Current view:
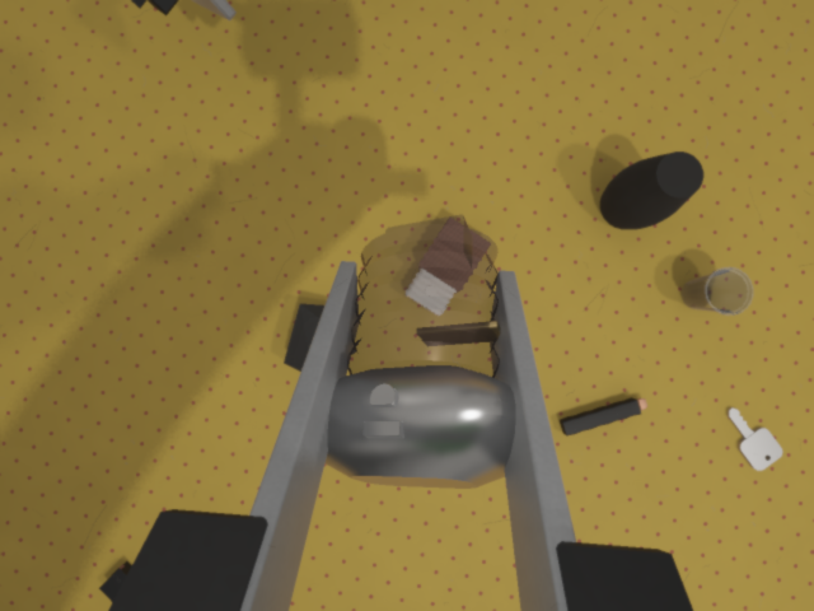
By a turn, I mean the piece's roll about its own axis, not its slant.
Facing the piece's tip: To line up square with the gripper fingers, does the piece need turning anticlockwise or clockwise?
anticlockwise
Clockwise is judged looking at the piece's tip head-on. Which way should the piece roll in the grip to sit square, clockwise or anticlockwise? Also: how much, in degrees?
21 deg anticlockwise
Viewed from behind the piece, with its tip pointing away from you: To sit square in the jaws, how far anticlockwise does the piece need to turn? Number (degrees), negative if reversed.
-21
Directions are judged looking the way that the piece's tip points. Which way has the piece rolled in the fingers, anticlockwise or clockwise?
anticlockwise
